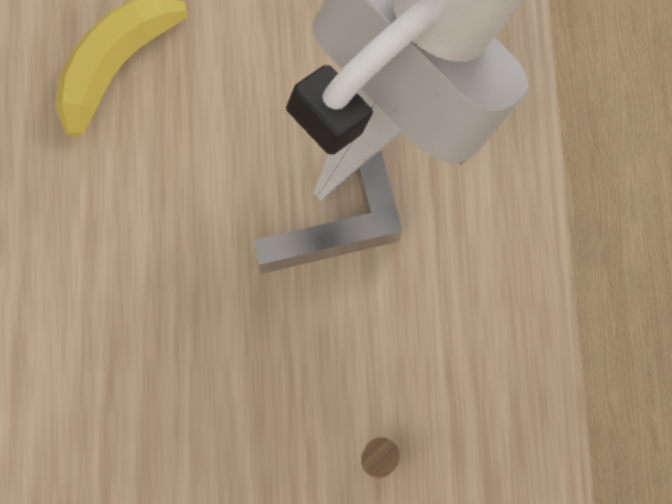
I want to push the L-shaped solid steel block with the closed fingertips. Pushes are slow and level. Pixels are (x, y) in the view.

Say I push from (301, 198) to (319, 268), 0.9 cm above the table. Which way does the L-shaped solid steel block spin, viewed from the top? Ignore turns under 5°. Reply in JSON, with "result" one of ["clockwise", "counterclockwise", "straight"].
{"result": "counterclockwise"}
